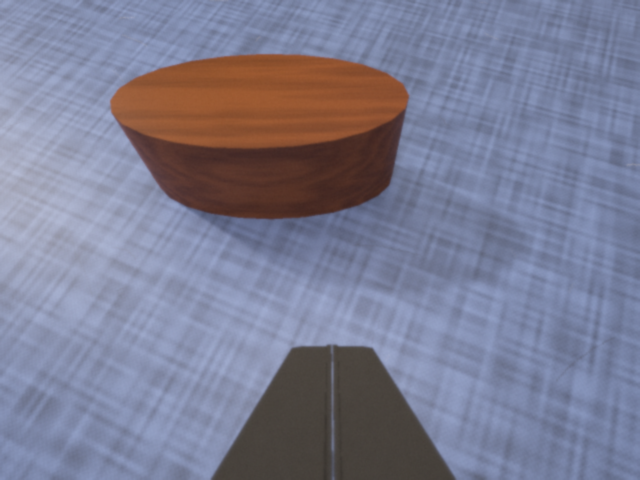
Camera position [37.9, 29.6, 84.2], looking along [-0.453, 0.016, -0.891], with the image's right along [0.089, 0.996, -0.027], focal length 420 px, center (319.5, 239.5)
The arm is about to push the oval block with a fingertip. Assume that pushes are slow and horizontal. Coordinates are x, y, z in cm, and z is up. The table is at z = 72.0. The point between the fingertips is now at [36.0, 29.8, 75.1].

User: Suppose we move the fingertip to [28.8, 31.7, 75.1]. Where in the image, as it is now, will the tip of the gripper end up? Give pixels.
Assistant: [374, 96]

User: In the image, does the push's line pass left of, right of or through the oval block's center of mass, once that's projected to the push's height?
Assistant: Right of it

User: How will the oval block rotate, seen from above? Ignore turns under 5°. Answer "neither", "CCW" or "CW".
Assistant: CCW

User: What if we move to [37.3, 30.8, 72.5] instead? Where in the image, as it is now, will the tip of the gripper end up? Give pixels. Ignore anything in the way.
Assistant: [376, 421]
